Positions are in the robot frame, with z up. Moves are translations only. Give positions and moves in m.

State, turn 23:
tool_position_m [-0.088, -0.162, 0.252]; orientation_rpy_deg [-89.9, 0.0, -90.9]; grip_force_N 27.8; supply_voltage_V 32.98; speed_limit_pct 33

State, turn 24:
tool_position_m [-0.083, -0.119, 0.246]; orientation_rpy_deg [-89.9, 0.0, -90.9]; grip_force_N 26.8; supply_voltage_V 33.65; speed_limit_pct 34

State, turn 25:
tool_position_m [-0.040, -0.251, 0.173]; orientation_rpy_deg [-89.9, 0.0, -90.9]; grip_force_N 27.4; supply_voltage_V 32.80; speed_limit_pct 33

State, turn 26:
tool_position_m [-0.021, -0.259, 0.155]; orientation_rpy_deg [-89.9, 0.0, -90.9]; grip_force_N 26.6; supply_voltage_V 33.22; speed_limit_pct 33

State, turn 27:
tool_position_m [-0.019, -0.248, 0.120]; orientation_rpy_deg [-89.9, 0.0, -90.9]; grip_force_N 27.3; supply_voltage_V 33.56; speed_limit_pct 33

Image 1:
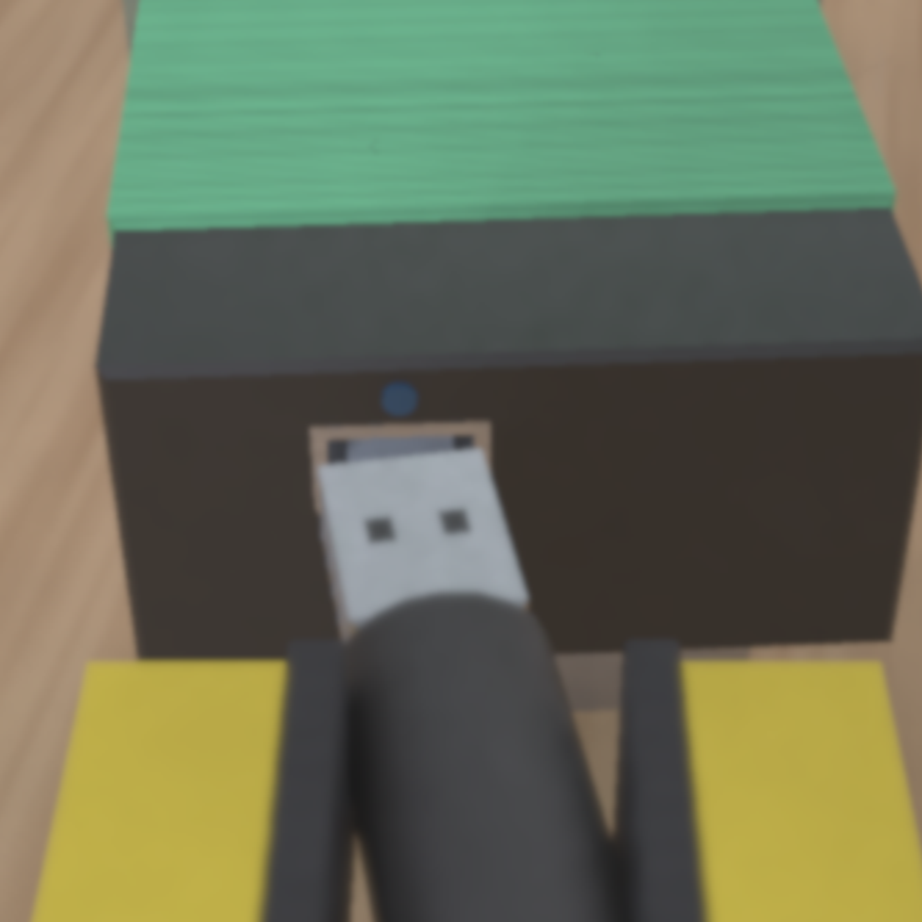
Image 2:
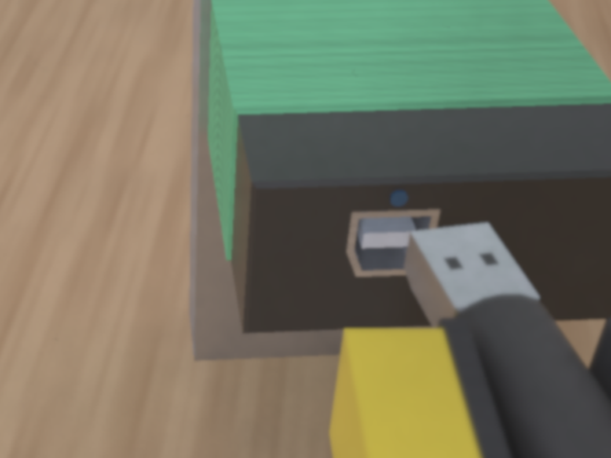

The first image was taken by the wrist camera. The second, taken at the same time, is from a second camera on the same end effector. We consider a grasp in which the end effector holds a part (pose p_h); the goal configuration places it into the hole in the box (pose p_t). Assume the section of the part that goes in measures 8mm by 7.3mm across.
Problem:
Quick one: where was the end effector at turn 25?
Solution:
[-0.040, -0.251, 0.173]
